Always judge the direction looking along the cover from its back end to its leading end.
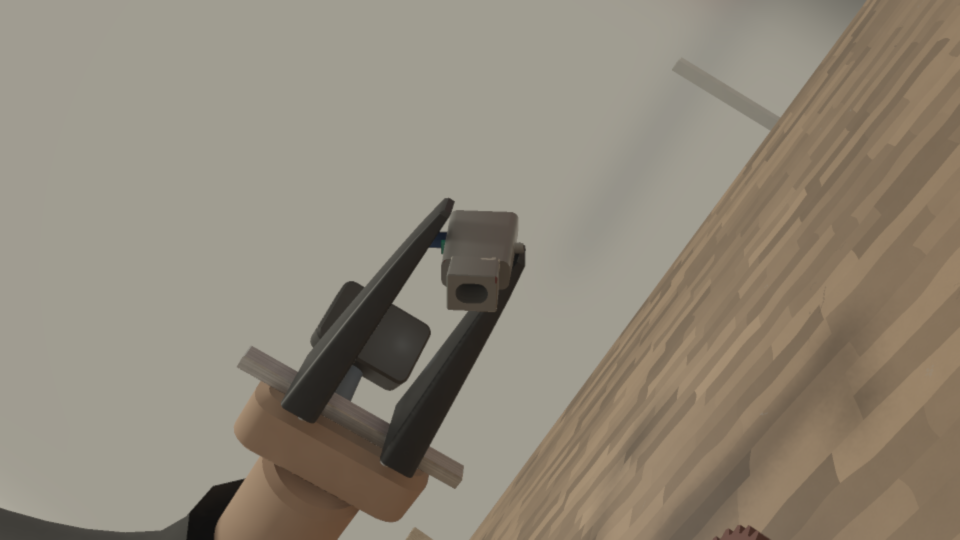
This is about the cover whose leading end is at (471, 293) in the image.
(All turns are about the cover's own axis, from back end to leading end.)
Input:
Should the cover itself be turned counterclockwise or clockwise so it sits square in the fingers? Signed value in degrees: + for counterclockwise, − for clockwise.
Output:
32
